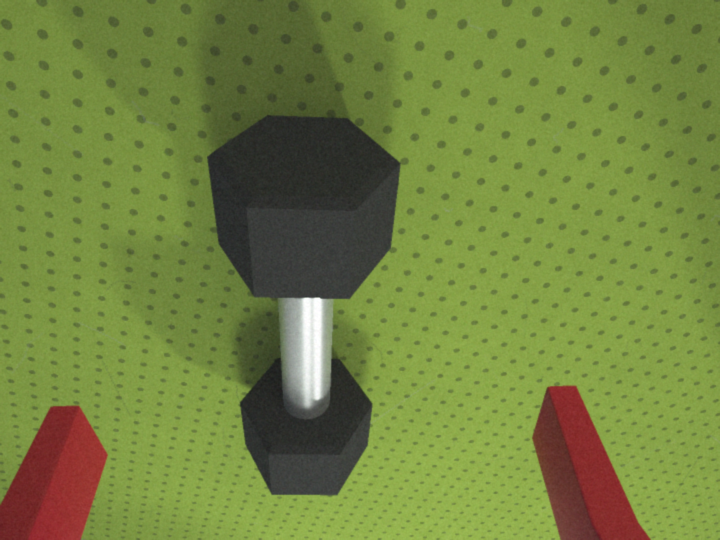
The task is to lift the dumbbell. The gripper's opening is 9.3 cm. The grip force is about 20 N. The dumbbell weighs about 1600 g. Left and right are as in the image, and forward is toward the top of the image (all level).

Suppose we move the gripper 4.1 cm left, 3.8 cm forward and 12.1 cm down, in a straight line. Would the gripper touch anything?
No.

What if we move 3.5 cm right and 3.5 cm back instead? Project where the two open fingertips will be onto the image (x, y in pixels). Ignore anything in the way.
[276, 506] and [649, 491]

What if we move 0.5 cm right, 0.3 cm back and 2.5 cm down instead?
[149, 349] and [530, 333]

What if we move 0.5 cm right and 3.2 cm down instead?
[153, 319] and [526, 304]

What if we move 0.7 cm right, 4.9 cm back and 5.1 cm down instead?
[207, 381] and [490, 370]
